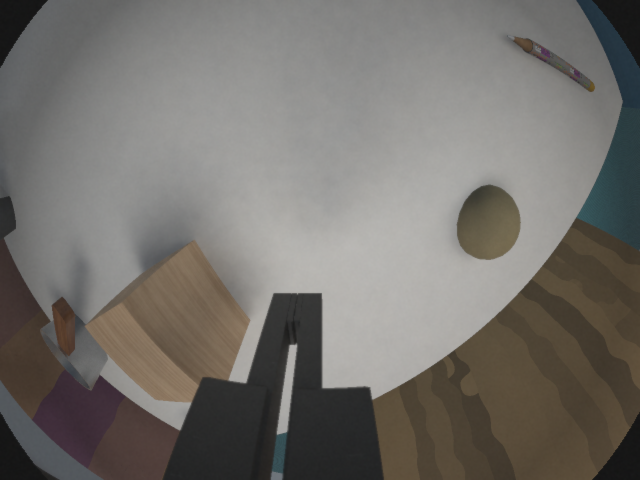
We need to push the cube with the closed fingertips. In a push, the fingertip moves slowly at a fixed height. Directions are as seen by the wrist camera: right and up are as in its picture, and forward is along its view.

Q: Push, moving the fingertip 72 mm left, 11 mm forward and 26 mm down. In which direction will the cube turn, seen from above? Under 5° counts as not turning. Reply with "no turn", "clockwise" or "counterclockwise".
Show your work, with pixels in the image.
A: The push goes from (298, 304) to (170, 334).
In the image, it goes mostly left.
The center of mass is at (167, 326). Projected to the push's height, it's at (160, 336).
The push's line passes through the center of mass.
Pushing left, through the center of mass, slides it with almost no turn.
Answer: no turn

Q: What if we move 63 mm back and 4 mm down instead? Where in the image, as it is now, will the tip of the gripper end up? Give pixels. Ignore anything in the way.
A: (262, 444)
